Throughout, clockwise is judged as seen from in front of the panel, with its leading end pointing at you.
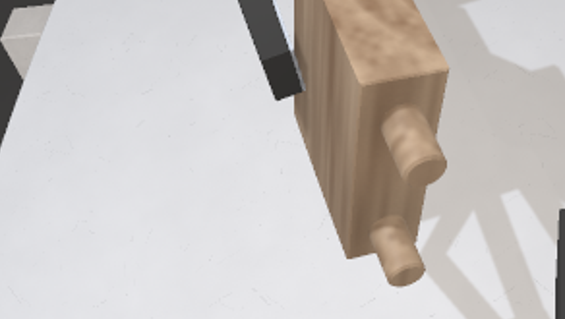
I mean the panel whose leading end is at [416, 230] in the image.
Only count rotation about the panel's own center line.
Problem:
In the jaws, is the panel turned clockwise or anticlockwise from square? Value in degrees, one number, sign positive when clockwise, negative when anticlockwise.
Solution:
13
